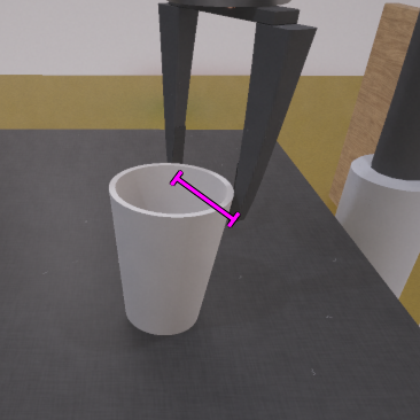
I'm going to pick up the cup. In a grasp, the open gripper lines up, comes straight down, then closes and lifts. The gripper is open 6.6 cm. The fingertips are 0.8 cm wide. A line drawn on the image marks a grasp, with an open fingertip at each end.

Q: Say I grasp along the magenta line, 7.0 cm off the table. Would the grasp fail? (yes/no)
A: yes
